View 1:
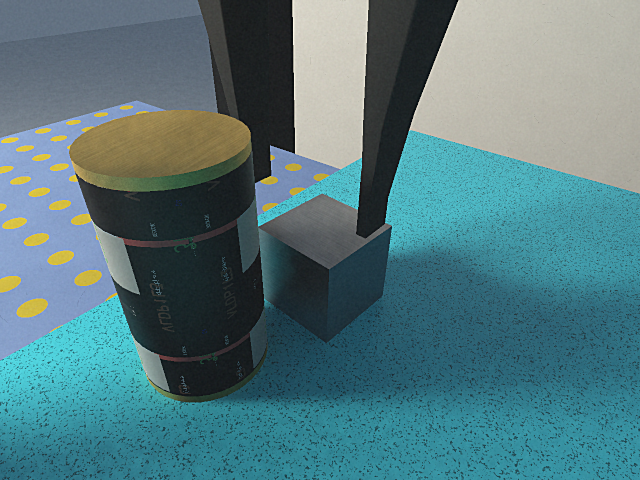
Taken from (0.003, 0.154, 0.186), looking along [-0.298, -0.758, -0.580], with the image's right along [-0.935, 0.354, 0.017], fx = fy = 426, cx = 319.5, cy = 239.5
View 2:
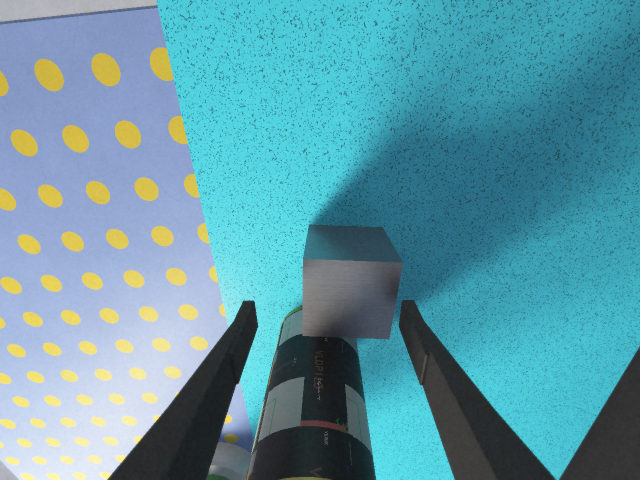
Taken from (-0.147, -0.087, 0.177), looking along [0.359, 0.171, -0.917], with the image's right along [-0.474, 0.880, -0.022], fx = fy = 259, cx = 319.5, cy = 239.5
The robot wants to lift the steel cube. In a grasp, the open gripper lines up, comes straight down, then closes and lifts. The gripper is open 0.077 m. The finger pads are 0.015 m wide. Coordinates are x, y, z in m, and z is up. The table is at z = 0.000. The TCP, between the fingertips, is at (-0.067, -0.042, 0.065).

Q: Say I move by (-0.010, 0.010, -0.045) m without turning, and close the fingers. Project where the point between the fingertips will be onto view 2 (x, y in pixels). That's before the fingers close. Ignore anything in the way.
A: (346, 266)

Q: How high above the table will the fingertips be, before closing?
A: 0.020 m

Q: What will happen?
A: It's held firmly, and lifts cleanly.

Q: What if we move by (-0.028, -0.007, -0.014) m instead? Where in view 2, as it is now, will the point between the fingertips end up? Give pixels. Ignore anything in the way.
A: (340, 254)

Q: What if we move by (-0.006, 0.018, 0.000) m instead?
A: (361, 319)

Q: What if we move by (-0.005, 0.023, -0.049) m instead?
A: (358, 276)

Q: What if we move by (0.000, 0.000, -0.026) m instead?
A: (327, 286)

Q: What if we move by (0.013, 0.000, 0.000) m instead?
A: (316, 330)

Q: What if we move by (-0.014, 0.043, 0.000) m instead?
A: (409, 326)

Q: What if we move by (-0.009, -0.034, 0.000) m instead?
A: (277, 273)
